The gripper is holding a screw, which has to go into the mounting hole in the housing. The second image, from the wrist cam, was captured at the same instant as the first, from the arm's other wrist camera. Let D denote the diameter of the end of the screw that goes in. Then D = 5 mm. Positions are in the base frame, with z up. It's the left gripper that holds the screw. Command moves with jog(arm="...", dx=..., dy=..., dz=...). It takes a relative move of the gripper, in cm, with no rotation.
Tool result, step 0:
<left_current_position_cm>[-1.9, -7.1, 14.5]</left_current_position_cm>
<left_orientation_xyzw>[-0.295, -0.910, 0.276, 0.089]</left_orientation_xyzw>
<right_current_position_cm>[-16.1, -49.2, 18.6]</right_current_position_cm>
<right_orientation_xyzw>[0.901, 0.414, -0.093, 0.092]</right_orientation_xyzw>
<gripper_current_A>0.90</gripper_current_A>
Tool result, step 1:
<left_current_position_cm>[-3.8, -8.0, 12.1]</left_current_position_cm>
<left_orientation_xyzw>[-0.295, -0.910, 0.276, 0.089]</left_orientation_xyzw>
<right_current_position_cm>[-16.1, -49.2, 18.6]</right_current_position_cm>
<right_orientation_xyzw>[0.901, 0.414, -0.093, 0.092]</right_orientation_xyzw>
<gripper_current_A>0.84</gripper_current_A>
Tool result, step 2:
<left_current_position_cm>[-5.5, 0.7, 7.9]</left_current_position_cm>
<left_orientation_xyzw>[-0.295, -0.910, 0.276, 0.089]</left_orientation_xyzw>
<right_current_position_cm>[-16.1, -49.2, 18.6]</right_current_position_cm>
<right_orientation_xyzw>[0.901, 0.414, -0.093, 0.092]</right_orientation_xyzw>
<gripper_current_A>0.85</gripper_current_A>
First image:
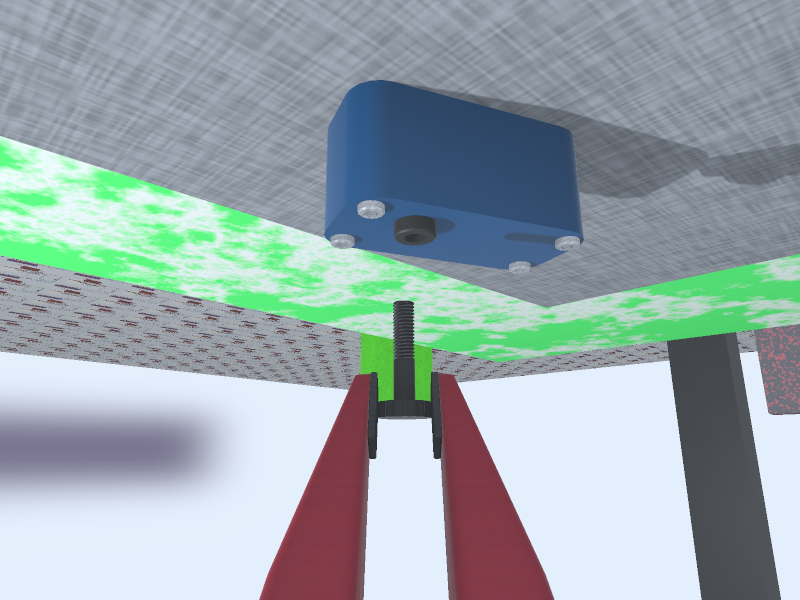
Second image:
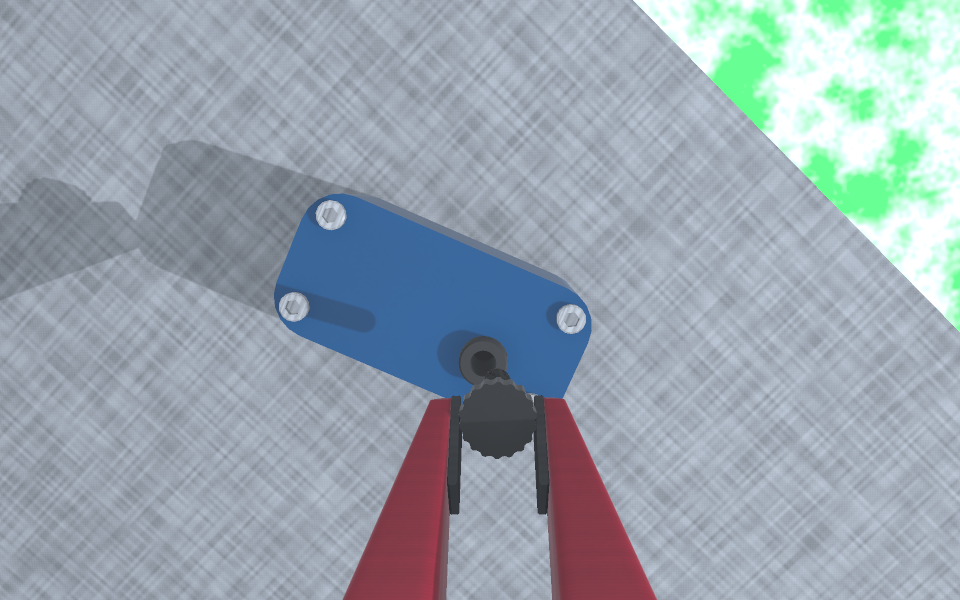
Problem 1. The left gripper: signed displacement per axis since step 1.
[-1.7, 8.7, -4.2]
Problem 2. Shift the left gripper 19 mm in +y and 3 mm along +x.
jog(arm="left", dx=0.3, dy=1.9, dz=0.0)
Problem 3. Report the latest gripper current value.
0.85 A
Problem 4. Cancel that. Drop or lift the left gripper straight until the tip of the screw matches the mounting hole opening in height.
jog(arm="left", dx=0.0, dy=0.0, dz=-1.6)
